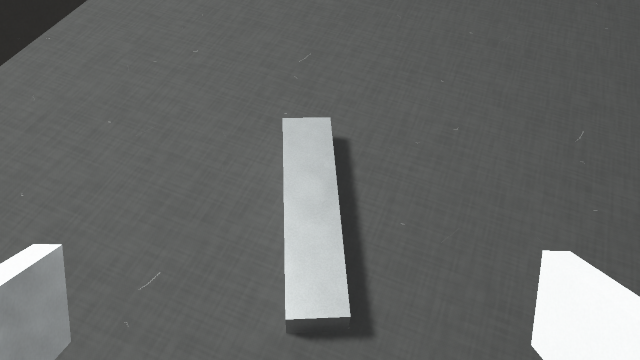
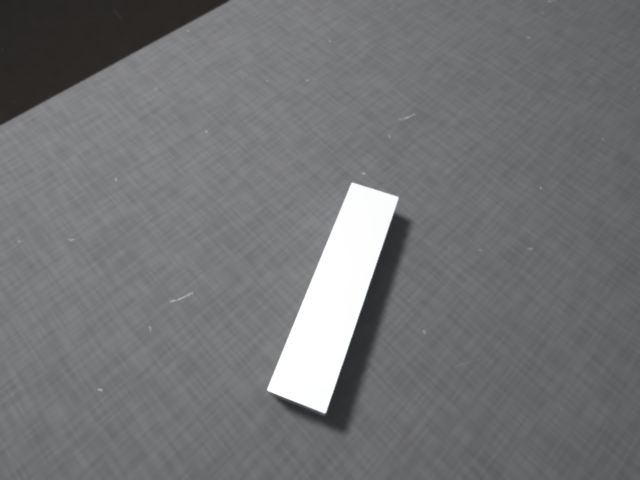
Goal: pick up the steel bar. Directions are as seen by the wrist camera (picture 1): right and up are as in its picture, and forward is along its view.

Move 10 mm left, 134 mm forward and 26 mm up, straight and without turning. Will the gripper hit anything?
No

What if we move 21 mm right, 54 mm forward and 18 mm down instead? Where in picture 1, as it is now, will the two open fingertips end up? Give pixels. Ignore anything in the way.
[215, 308] and [526, 311]

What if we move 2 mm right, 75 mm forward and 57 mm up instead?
[178, 96] and [453, 101]

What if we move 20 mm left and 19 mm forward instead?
[30, 275] and [430, 280]

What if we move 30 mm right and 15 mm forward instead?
[217, 278] and [623, 282]
